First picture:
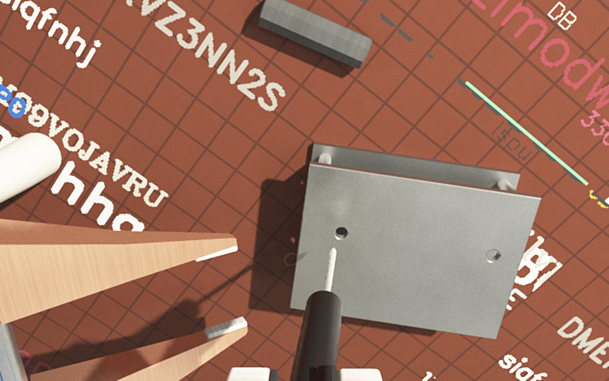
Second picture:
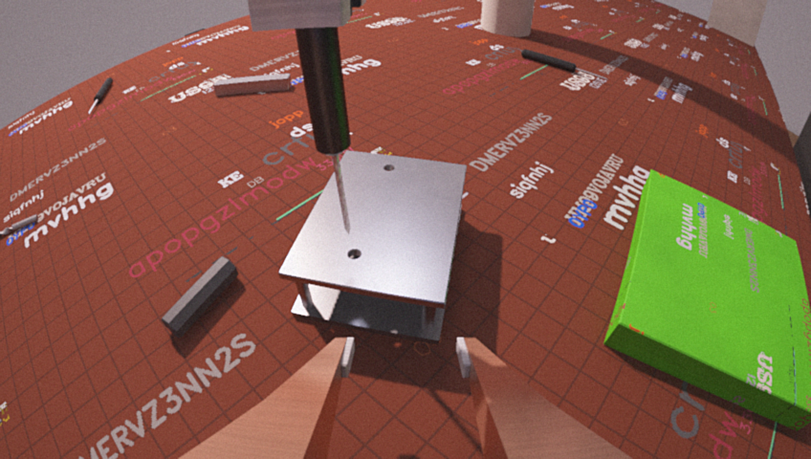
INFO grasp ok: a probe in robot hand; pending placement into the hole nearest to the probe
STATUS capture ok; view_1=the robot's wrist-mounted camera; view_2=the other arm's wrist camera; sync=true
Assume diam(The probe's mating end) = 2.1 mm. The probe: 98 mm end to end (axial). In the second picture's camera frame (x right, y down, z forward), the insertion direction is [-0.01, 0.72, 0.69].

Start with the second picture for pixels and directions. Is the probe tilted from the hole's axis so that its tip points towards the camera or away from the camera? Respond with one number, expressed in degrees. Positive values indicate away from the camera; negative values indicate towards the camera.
2

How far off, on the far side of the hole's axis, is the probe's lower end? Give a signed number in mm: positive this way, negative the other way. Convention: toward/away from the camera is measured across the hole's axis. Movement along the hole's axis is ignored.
-2

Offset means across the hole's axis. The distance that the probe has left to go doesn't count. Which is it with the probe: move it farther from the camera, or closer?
Move it farther from the camera, 2 mm.

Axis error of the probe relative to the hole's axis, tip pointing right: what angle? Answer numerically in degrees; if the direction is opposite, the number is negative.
2

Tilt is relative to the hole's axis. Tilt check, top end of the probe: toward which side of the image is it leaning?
Left

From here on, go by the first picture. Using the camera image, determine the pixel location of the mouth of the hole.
[341, 233]

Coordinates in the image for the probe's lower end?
[333, 247]

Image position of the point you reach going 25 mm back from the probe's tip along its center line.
[328, 283]

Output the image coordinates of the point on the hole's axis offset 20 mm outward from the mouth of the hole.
[341, 259]

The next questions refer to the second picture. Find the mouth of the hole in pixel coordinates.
[354, 253]

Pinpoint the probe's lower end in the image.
[348, 234]

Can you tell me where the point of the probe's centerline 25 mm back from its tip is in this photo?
[339, 179]

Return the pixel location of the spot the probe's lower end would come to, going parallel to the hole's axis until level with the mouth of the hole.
[351, 258]

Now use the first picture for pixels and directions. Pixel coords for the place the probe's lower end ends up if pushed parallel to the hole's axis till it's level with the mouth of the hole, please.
[334, 231]

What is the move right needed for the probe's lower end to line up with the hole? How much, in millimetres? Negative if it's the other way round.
3

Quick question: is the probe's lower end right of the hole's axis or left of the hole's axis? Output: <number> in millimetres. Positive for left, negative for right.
3
